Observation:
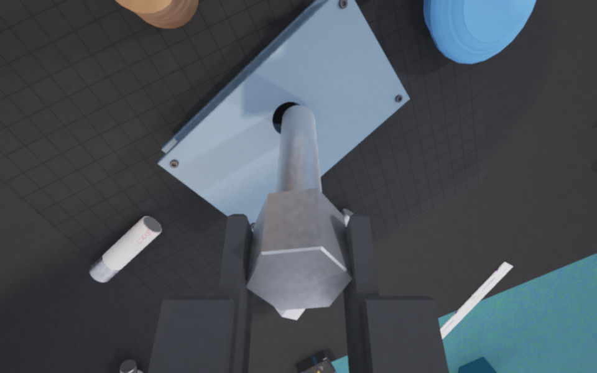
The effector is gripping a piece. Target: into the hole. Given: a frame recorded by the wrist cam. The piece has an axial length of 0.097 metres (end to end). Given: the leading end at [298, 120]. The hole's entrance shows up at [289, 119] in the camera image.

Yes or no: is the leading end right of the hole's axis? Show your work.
Leading end at [298, 120], hole at [289, 119]
Gap along the axis ≈ 4.0 mm
Pushed straight in, it lands at [296, 118]
Its miss has a component of 6.7 px right
Scale that way ≈ 1.86 px/mm
Offset = 6.7 / 1.86 = 3.6 mm
So: yes
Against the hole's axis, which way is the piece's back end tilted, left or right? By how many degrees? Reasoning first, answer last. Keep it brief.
Leading end at [298, 120]
50 mm back along its center line: [298, 177]
If it were straight, that would be at [334, 158]
The difference has a component of 34.0 px left
At about 2.52 px/mm, that's 34.0 / 2.52 = 13.5 mm
Its back end leans asin(13.5 / 50) = 16° that way, so its leading end points right
So: left, 16 degrees
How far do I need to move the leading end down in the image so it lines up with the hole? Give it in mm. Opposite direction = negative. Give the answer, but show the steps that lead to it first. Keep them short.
Leading end at [298, 120], hole at [289, 119]
Gap along the axis ≈ 4.0 mm
Pushed straight in, it lands at [296, 118]
Its miss has a component of 0.4 px up in the image
Scale that way ≈ 1.89 px/mm
Offset = 0.4 / 1.89 = 0.2 mm
So: 0.2
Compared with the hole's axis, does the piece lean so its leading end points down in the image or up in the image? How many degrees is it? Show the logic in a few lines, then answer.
Leading end at [298, 120]
50 mm back along its center line: [298, 177]
If it were straight, that would be at [334, 158]
The difference has a component of 18.2 px down in the image
At about 2.39 px/mm, that's 18.2 / 2.39 = 7.6 mm
Its back end leans asin(7.6 / 50) = 9° that way, so its leading end points up in the image
So: up, 9 degrees
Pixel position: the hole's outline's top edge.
[289, 101]
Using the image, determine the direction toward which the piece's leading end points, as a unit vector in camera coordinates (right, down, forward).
[0.00, -0.61, 0.80]
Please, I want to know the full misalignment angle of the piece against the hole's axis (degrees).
18 degrees
